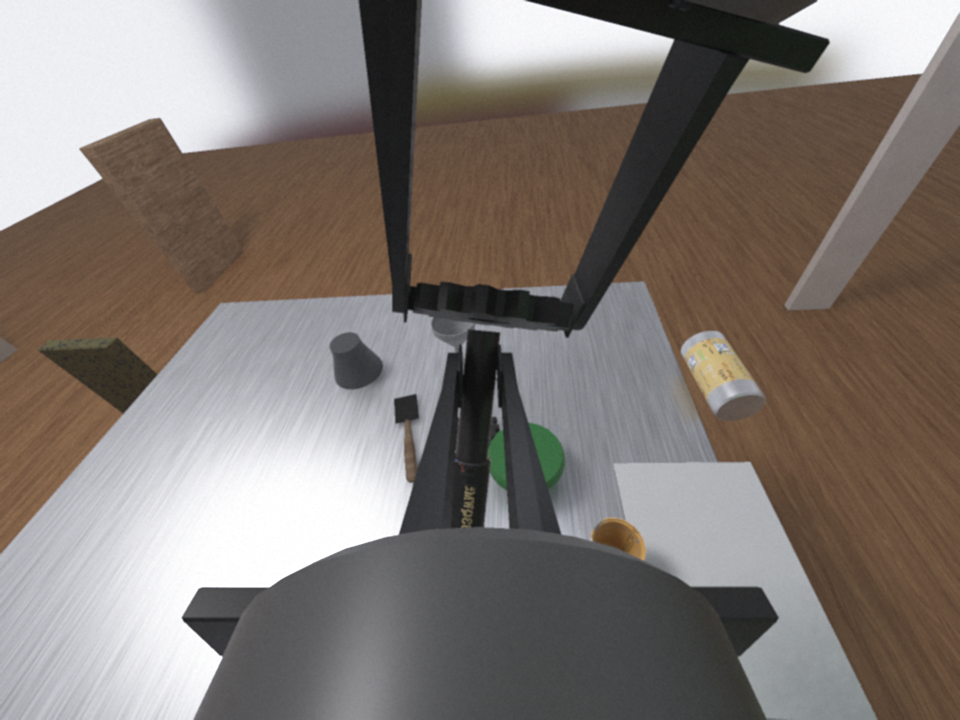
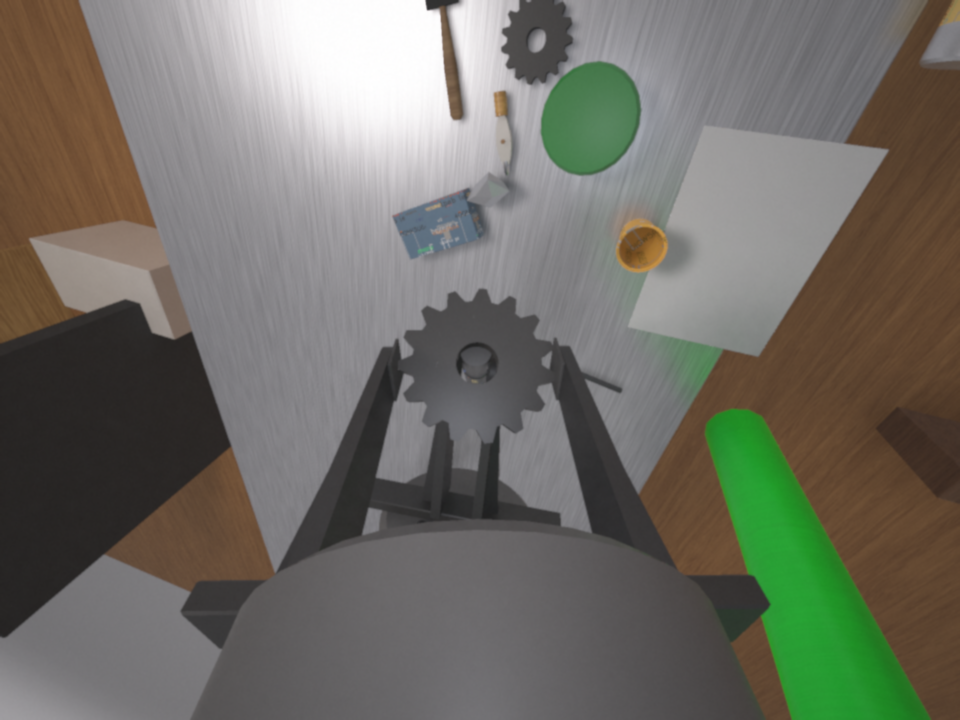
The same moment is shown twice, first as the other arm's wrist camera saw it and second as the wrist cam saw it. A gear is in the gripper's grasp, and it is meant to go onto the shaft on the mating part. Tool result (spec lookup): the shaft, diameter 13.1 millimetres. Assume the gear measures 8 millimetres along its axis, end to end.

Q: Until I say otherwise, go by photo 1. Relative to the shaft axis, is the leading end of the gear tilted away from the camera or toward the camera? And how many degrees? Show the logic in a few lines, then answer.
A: If it were straight, the gear would be seen about 90° from end-on
It's seen about 94° from end-on
Its back end leans 94 - 90 = 4° away from the camera, so its leading end points toward the camera
Answer: toward, 4 degrees
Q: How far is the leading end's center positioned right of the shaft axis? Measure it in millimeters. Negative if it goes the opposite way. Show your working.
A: Leading end at (488,321), shaft at (484,330)
Gap along the axis ≈ 3.9 mm
Pushed straight on, it lands at (487,331)
Its miss has a component of 4.0 px right
Scale that way ≈ 2.6 px/mm
Offset = 4.0 / 2.6 = 1.5 mm
Answer: 1.5
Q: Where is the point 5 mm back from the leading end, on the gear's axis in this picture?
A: (490,307)
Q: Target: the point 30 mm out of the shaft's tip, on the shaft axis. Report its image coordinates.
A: (491,253)
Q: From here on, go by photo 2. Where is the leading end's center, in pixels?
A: (476,366)
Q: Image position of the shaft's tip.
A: (476,350)
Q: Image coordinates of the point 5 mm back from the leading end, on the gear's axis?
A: (477,364)
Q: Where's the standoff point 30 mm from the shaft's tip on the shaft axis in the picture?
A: (475,336)
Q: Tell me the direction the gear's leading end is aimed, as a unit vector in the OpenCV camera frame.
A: [-0.04, 0.18, 0.98]
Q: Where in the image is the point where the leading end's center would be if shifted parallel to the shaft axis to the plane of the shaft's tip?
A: (476,367)
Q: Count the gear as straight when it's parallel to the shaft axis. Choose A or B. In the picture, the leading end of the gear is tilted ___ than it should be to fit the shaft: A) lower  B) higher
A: A
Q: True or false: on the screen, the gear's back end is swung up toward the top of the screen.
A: True
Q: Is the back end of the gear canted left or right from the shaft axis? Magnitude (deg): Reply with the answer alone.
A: right, 2 degrees
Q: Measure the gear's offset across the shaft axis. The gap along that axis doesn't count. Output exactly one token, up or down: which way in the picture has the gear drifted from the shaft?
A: down
